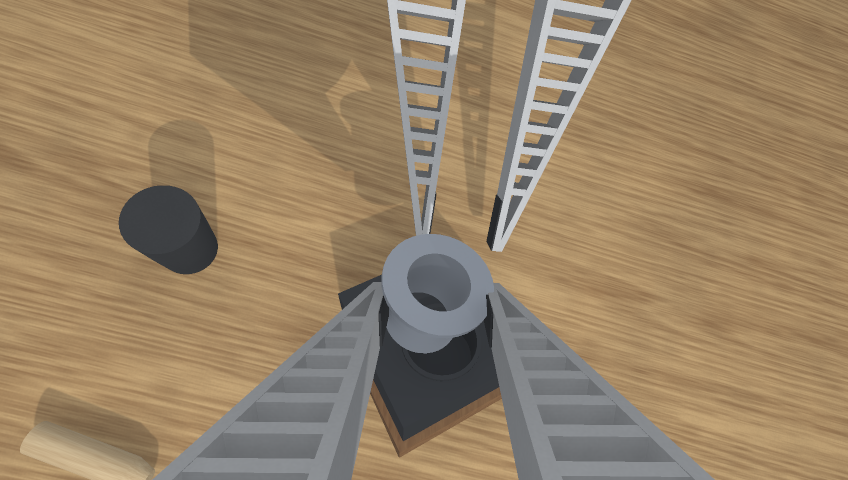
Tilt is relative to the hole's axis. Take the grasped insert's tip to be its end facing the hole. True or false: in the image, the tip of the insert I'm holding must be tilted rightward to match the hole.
True
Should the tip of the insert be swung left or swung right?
It should be swung right.
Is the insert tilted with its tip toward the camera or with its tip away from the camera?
It's tilted 2° with its tip toward the camera.
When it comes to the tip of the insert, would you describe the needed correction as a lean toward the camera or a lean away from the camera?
Away
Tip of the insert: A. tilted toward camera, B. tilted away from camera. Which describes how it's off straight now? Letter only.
A
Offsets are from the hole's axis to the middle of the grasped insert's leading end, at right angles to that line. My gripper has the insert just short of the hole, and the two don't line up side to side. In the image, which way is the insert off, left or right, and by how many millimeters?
Left, 8.8 mm
